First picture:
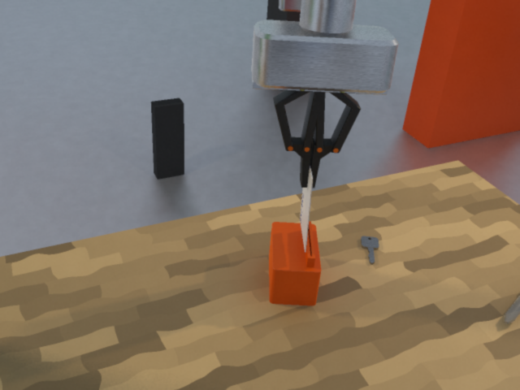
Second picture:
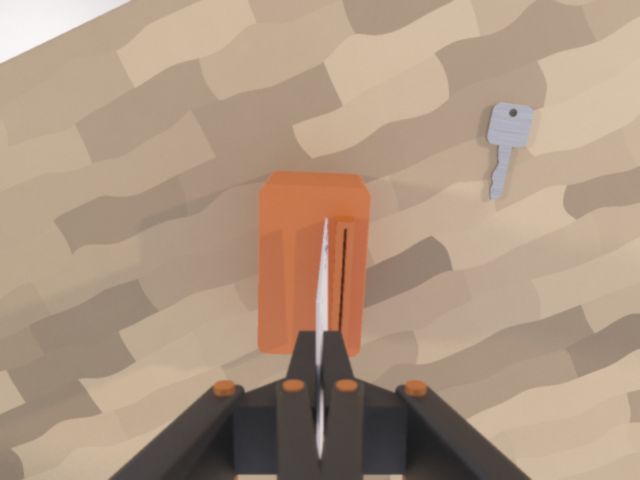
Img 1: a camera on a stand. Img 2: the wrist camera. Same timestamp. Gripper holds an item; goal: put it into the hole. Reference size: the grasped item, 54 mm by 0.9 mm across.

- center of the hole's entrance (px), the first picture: [309, 239]
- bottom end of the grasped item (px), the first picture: [302, 235]
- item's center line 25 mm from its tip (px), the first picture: [304, 215]
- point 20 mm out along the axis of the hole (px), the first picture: [311, 223]
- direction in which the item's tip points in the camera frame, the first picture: [-0.03, 0.82, 0.57]
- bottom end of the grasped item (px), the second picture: [326, 280]
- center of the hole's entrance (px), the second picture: [341, 291]
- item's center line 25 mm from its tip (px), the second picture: [324, 304]
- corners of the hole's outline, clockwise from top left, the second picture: [343, 232], [346, 232], [340, 347], [337, 347]
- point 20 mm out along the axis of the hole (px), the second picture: [343, 309]
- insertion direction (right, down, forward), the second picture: [0.00, -0.26, 0.97]
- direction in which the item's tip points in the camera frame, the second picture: [0.04, -0.28, 0.96]
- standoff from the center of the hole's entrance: 0.6 mm
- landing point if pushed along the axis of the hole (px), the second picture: [326, 280]
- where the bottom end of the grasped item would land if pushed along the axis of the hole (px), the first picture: [302, 235]
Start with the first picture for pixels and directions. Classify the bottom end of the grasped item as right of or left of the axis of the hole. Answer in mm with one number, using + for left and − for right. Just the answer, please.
+7.4
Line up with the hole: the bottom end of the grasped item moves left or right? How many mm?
7.4 mm right
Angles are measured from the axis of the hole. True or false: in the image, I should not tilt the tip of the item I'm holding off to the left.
False
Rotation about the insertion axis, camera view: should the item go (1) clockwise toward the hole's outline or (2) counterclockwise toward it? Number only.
1
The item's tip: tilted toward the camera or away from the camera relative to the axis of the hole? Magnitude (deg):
1° away
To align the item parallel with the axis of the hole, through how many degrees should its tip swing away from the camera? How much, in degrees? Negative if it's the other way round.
-1
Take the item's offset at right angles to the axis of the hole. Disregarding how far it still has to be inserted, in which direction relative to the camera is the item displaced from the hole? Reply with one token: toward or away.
away
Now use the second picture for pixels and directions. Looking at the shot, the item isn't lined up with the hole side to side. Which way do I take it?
Right
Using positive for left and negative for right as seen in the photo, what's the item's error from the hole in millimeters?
+6.2 mm
